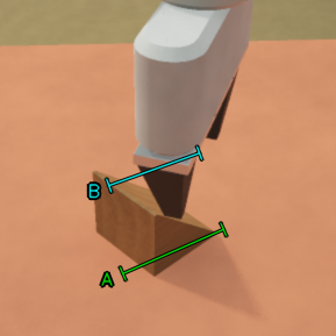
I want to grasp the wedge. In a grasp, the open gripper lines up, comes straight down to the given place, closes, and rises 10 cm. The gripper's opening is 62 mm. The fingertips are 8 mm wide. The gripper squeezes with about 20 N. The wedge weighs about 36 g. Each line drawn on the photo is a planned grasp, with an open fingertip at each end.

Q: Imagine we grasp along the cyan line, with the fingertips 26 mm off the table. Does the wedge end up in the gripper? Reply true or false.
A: false
